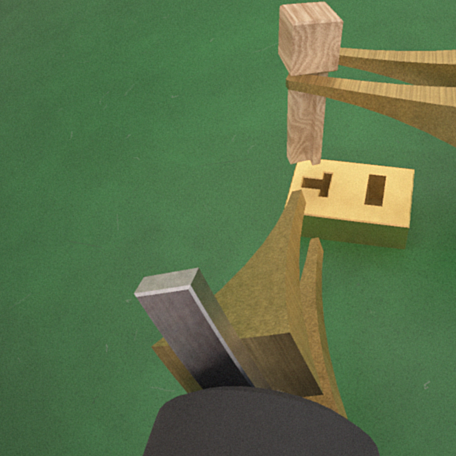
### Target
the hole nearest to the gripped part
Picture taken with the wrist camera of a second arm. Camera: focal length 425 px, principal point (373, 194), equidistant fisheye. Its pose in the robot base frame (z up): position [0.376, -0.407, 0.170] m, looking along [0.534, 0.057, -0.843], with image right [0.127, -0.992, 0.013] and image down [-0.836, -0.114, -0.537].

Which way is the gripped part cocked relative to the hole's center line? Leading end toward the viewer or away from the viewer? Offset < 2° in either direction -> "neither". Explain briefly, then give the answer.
Leading end at (302, 158)
50 mm back along its center line: (306, 71)
If it were straight, that would be at (288, 85)
The difference has a component of 12.2 px away from the viewer
At about 1.54 px/mm, that's 12.2 / 1.54 = 7.9 mm
Its top leans asin(7.9 / 50) = 9° that way, so its leading end points toward the viewer
=> Toward
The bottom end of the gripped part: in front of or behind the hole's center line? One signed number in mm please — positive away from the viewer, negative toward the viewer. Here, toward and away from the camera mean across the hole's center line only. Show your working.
Leading end at (302, 158), hole at (315, 183)
Gap along the axis ≈ 13.2 mm
Pushed straight in, it lands at (305, 173)
Its miss has a component of 11.7 px away from the viewer
Scale that way ≈ 1.56 px/mm
Offset = 11.7 / 1.56 = 7.5 mm
=> 7.5
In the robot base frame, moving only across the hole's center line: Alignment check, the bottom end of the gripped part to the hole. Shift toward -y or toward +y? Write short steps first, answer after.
Move to the right ≈ 4.5 mm, along [0.36, -0.93, 0.00]
Move away from the viewer ≈ -7.5 mm, along [0.93, 0.36, 0.00]
y: 4.5 × -0.93 + -7.5 × 0.36 = -6.9 mm
=> -y
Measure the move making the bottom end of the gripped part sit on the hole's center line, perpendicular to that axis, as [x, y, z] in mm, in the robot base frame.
[-5.4, -6.8, 0.0]
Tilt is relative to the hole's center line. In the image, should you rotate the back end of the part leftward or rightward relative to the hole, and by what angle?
Leftward, 10°
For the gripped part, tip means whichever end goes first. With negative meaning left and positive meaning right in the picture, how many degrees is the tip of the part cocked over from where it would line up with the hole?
-10°
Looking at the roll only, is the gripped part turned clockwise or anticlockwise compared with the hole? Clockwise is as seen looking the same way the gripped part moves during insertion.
Anticlockwise
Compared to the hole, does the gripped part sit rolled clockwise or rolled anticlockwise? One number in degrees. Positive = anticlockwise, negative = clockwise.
31
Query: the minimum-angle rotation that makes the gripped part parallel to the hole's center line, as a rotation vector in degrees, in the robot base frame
[-6, -12, 0]
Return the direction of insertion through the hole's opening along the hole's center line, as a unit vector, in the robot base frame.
[0.00, 0.00, -1.00]
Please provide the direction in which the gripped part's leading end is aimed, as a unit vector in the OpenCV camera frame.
[-0.14, 0.69, 0.71]
